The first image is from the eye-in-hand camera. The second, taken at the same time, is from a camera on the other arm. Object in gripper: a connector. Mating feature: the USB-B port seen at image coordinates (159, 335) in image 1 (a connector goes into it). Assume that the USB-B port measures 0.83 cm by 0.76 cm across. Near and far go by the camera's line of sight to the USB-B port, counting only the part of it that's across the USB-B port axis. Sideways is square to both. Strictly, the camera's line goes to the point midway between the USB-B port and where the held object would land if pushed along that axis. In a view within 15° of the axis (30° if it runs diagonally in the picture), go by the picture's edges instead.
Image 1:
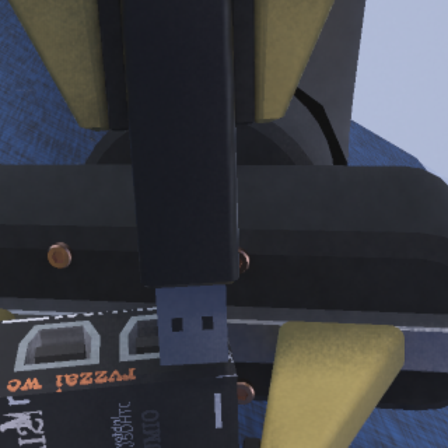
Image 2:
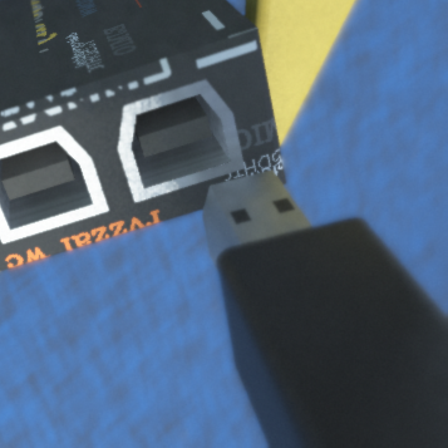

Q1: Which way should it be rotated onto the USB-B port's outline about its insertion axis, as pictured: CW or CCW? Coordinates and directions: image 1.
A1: CCW
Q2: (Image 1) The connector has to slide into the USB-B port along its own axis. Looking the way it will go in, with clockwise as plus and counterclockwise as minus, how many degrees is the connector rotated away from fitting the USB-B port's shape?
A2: +4°
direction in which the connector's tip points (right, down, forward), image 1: [0.04, 0.95, 0.32]
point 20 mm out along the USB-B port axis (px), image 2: [248, 279]
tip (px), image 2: [245, 210]
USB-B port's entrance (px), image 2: [177, 140]
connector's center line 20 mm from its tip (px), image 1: [185, 197]
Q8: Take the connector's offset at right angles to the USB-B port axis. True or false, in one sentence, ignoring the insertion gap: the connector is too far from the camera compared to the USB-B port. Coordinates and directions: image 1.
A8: False, it is not too far from the camera.
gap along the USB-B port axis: 2.9 mm
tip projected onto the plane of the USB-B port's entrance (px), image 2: [235, 193]
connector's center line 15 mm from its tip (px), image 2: [311, 322]
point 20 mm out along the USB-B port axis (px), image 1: [150, 196]
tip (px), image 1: [193, 346]
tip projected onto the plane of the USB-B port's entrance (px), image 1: [194, 366]
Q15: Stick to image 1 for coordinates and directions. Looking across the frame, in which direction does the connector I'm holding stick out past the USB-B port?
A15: To the right.
